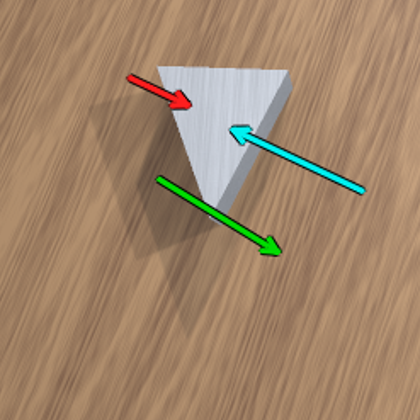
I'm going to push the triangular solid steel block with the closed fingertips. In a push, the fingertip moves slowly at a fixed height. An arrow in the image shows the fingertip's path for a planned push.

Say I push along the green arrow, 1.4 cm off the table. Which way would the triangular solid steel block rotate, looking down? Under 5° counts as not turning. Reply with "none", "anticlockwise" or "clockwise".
anticlockwise

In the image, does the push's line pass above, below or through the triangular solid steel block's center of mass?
Below it

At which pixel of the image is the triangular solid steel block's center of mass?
[223, 124]

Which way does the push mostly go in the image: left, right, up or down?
right

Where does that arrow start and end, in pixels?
From [159, 179] to [277, 251]
